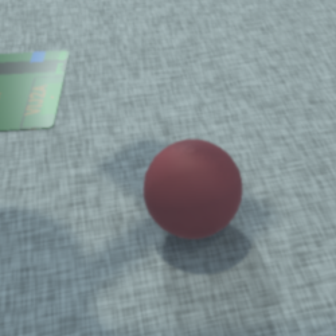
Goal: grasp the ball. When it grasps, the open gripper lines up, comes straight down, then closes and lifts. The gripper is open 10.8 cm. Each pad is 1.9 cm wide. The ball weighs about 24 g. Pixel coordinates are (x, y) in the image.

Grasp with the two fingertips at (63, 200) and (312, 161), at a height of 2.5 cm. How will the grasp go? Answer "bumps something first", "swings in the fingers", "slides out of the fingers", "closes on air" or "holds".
holds
